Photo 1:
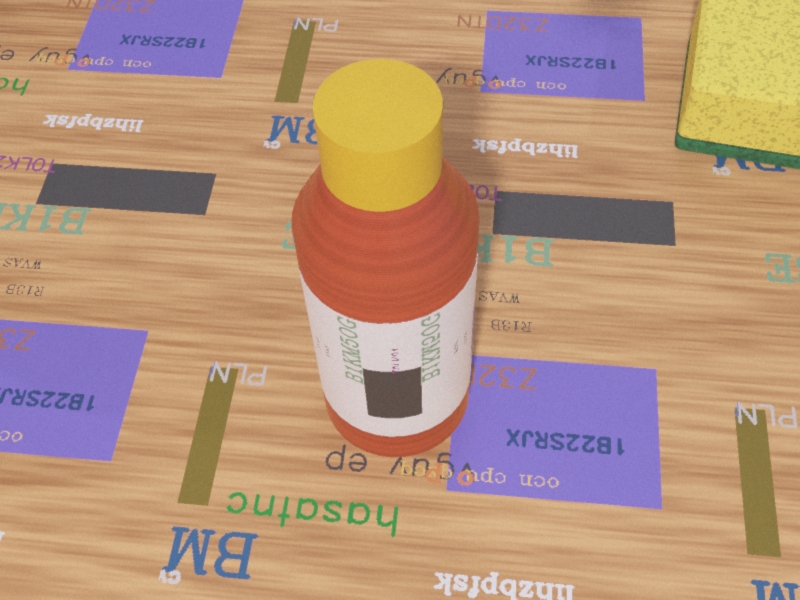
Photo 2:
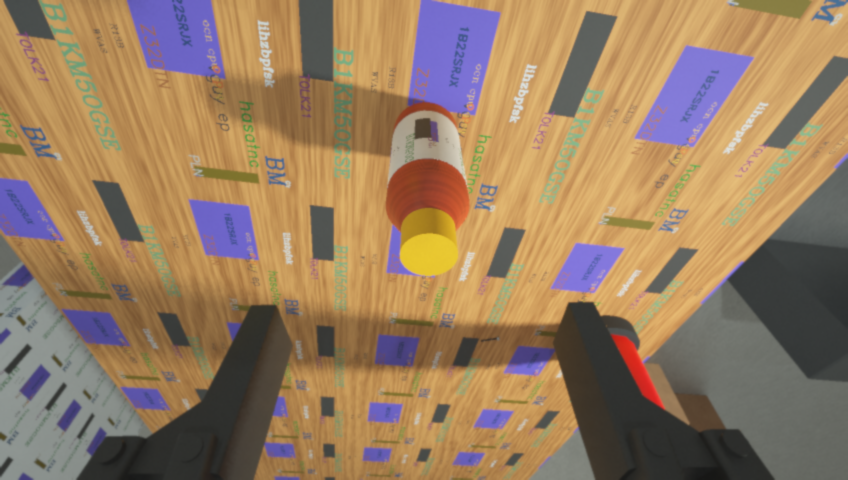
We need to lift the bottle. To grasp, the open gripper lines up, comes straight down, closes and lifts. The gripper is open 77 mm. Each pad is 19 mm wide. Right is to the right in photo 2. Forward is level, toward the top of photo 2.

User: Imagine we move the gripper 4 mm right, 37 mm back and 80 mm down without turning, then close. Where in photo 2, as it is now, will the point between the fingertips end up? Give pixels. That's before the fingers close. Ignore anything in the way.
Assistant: (429, 237)

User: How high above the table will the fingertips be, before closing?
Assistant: 117 mm

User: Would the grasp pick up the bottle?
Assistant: Yes
